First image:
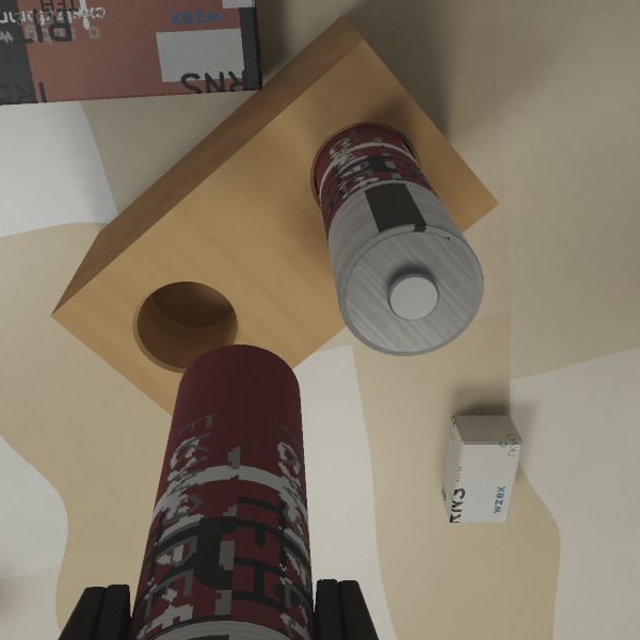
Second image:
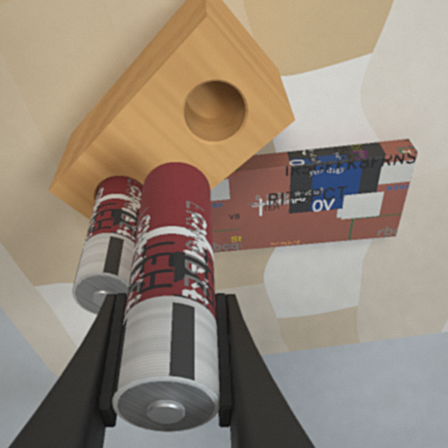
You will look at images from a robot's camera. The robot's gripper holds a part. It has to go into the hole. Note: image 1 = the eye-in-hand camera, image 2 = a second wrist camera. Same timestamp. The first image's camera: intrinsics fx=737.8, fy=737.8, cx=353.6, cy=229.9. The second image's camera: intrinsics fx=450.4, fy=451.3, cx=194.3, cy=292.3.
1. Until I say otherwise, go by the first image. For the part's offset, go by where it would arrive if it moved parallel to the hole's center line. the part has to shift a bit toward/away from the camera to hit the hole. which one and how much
away, 7.8 mm
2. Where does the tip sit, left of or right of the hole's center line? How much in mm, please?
Right, 10.2 mm
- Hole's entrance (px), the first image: [187, 327]
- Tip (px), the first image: [239, 395]
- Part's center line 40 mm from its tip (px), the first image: [223, 624]
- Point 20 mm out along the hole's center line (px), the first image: [175, 386]
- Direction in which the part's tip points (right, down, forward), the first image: [-0.10, -0.37, 0.92]
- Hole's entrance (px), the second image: [214, 113]
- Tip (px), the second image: [176, 191]
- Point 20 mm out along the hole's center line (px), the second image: [217, 146]
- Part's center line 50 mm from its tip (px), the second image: [169, 338]
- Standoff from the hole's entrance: 32.4 mm
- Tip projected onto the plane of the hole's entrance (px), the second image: [179, 134]
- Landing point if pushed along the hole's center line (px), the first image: [246, 298]
